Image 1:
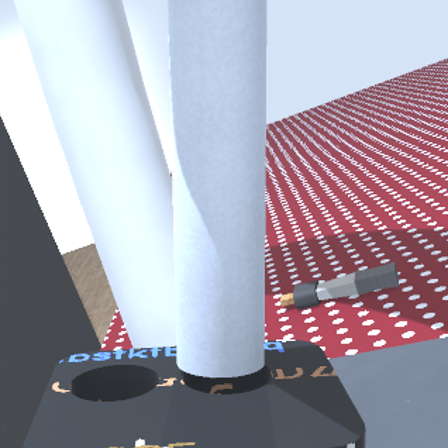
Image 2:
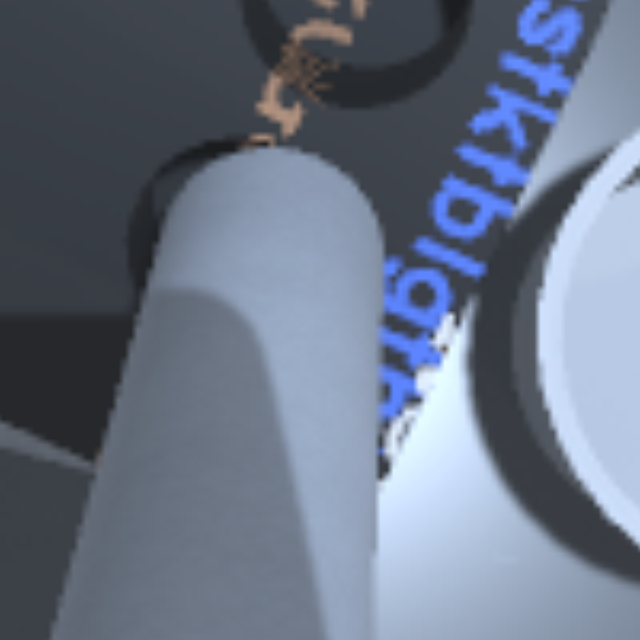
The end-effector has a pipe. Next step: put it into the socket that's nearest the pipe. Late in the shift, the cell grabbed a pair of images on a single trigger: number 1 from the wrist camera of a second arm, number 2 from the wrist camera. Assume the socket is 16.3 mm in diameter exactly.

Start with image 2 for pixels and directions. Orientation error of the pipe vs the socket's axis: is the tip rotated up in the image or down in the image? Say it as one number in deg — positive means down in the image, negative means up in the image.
-3
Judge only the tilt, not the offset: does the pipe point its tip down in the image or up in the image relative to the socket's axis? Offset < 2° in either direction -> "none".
Up
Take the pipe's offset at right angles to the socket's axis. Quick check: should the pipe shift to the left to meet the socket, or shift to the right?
It should shift to the left.
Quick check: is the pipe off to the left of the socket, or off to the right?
It's off to the right.
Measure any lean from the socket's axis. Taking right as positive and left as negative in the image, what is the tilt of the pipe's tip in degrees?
-2°
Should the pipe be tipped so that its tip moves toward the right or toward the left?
Its tip should move toward the right.
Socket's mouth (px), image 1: [227, 375]
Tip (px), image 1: [220, 362]
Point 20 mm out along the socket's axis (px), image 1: [222, 267]
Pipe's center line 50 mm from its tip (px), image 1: [217, 74]
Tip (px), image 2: [271, 256]
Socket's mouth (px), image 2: [239, 249]
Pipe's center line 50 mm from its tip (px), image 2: [233, 509]
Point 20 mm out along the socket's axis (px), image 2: [213, 318]
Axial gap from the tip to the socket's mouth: 2 mm
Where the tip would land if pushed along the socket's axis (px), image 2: [273, 250]
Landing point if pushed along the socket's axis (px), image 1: [220, 370]
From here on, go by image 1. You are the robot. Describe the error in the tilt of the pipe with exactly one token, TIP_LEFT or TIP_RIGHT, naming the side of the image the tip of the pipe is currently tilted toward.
TIP_LEFT
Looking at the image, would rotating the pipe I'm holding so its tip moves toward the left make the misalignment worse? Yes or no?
Yes
